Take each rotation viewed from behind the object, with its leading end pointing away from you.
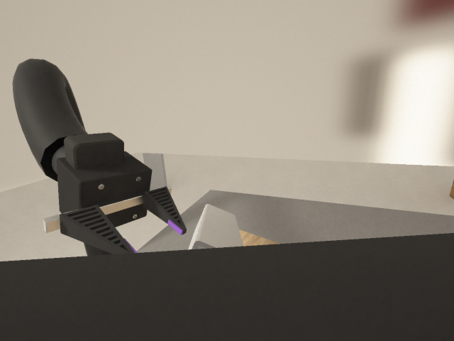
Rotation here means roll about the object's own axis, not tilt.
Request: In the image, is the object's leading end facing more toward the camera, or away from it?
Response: away
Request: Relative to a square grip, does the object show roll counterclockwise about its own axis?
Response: no
